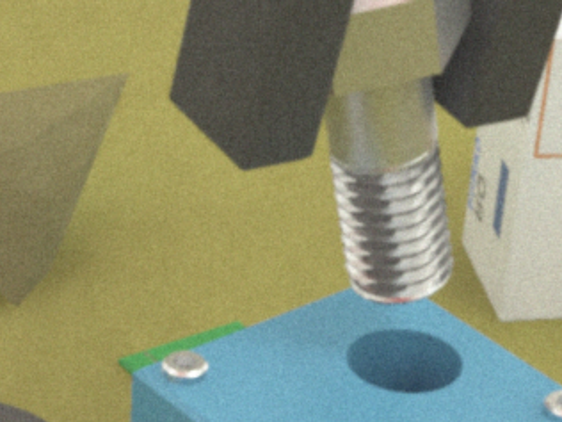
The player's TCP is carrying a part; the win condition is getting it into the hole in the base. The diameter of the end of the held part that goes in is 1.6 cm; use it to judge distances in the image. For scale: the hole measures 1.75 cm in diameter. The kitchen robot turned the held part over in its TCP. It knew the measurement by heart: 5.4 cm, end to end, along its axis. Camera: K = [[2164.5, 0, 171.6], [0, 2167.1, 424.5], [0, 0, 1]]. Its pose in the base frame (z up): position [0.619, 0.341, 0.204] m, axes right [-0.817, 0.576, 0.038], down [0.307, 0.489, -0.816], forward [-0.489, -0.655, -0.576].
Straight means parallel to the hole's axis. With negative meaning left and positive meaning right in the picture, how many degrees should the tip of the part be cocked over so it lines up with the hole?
-11°
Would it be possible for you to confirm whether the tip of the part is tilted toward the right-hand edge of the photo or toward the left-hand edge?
It is tilted toward the right-hand edge.
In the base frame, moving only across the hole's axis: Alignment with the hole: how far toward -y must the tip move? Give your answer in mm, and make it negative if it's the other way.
-5.5
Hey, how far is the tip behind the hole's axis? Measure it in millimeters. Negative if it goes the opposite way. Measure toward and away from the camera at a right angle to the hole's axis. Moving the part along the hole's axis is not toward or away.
+5.6
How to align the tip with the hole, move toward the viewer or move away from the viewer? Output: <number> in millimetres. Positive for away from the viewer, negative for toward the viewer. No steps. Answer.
-5.6
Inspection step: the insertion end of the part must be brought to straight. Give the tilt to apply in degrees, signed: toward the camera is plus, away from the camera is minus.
8°
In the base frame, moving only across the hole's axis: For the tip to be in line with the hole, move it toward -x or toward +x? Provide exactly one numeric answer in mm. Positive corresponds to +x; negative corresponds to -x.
+2.4
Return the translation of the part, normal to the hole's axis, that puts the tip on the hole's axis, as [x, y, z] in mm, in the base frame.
[2.4, 5.5, 0.0]
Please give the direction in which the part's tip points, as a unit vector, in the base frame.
[-0.23, 0.03, -0.97]
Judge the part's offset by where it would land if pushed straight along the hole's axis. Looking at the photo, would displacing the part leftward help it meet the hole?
No
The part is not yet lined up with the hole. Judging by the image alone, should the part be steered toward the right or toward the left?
Toward the right
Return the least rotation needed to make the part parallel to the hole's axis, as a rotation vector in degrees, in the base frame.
[-2, -13, 0]
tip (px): (400,274)
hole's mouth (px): (404,360)
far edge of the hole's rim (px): (407,329)
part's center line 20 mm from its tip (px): (386,164)
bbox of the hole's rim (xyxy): [346, 329, 462, 393]
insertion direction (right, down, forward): [-0.04, 0.82, 0.58]
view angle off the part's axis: 52°
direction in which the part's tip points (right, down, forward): [0.17, 0.74, 0.65]
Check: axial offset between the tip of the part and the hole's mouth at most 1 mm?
no
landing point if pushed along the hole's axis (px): (393,338)
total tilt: 14°
